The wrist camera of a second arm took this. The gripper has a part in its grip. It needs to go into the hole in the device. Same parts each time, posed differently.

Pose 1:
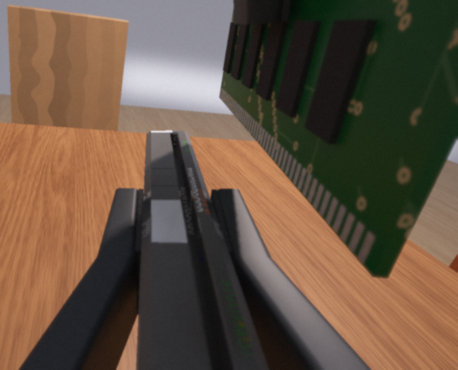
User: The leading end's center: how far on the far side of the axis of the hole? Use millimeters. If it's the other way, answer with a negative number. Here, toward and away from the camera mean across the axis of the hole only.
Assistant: 6
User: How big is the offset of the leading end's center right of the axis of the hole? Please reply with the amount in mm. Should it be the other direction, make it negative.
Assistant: 15
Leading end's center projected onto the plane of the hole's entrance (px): [249, 185]
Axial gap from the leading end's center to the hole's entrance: 12 mm

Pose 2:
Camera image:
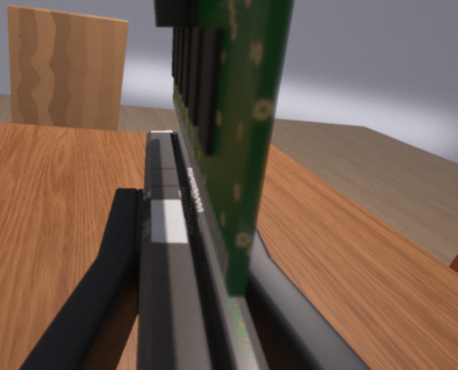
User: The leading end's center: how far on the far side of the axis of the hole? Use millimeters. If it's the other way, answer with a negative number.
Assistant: 0
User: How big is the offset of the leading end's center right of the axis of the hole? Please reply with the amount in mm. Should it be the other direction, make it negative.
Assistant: 0
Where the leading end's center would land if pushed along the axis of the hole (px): [185, 189]
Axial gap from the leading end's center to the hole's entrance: 12 mm

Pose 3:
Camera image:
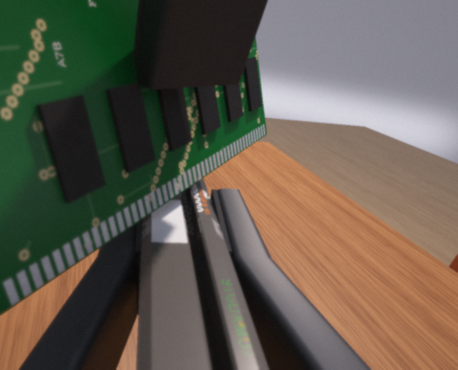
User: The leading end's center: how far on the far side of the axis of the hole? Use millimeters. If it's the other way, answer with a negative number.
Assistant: -4
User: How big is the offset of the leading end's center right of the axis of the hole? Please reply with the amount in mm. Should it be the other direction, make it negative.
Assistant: 1
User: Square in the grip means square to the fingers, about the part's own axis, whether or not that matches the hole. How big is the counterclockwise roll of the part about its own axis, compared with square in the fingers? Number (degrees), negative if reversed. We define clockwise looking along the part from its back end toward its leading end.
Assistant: 21
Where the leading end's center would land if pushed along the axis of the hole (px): [187, 198]
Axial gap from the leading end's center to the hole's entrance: 3 mm

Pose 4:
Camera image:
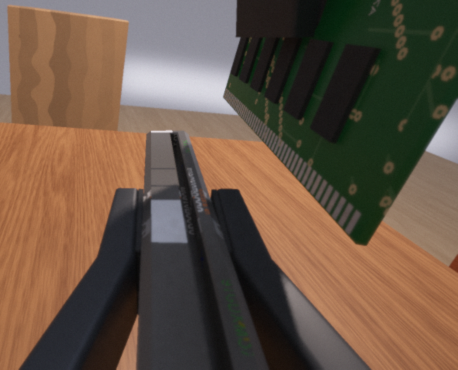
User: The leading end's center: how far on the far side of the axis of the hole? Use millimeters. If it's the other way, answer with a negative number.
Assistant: 18
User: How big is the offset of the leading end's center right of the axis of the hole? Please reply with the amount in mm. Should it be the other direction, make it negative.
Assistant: 17
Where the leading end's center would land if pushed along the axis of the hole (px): [255, 168]
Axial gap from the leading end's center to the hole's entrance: 9 mm

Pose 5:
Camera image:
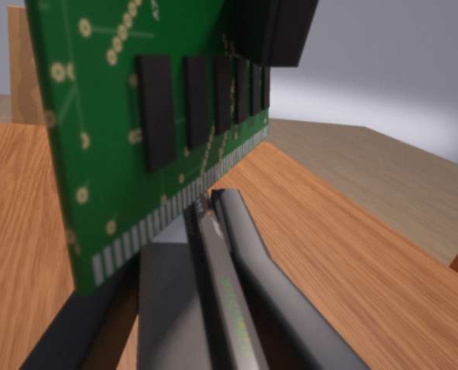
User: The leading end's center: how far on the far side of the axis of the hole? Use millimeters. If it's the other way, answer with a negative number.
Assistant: -4
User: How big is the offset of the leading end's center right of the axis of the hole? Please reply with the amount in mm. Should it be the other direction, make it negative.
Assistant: 8
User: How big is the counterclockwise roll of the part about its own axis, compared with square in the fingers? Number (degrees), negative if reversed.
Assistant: -29
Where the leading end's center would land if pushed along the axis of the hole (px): [218, 200]
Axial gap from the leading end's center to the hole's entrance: 6 mm

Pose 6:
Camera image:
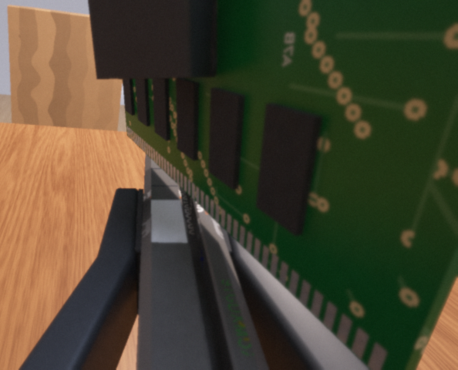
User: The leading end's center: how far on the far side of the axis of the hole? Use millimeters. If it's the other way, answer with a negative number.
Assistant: -6
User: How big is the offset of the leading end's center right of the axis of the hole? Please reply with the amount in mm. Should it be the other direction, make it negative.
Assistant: 1
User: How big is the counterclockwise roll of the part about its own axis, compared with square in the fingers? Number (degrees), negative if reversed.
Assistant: -26
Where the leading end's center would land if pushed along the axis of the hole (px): [188, 202]
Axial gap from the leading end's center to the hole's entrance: 3 mm

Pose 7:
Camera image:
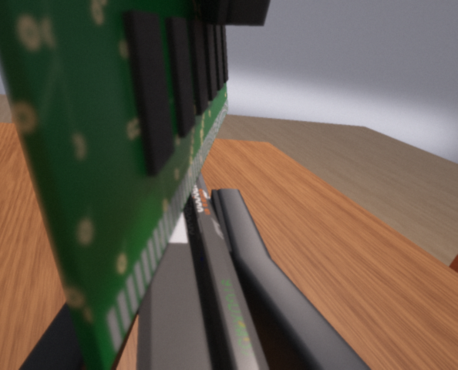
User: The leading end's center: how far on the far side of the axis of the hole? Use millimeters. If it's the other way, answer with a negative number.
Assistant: -12
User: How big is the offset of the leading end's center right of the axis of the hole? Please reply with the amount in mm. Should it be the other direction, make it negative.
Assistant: 3
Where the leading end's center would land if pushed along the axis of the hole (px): [197, 215]
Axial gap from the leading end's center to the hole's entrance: 13 mm
